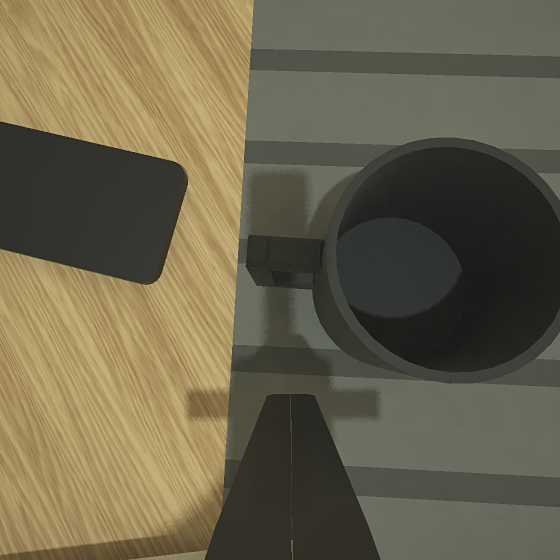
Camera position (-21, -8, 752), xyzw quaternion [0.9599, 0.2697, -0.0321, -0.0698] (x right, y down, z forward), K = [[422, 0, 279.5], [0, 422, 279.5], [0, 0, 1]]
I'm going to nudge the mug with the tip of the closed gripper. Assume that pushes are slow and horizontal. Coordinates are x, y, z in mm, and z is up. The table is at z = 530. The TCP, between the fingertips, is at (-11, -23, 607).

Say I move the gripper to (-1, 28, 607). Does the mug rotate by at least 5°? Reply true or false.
false

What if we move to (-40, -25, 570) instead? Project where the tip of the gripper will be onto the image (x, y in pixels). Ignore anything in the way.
(231, 354)

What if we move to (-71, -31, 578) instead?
(156, 328)

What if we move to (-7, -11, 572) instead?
(315, 367)

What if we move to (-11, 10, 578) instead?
(333, 318)
